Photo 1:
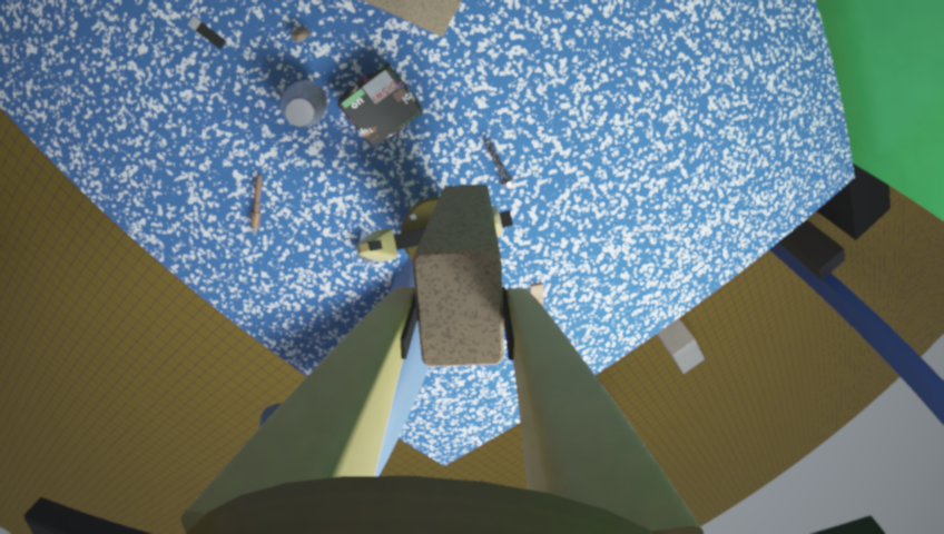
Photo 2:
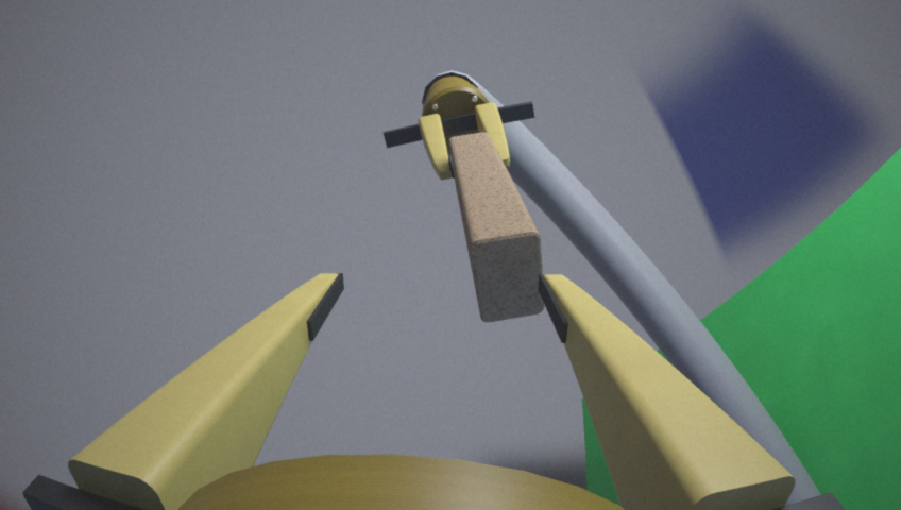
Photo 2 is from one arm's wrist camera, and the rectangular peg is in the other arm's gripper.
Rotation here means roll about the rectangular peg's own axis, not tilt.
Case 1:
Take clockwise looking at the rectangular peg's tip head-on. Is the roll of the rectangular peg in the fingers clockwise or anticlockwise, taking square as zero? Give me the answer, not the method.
Clockwise
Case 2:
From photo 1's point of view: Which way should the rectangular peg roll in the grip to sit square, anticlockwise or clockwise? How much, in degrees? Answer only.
3 deg clockwise
